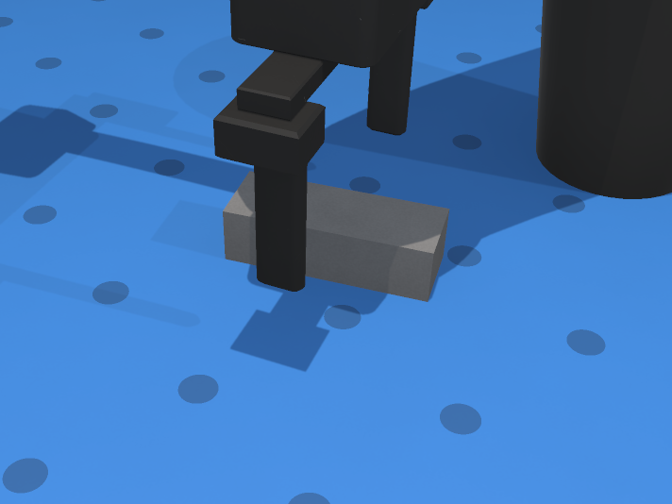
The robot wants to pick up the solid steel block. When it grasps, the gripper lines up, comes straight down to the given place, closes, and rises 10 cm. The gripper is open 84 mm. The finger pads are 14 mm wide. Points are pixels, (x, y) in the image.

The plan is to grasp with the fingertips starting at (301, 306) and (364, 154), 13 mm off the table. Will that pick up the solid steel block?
Yes
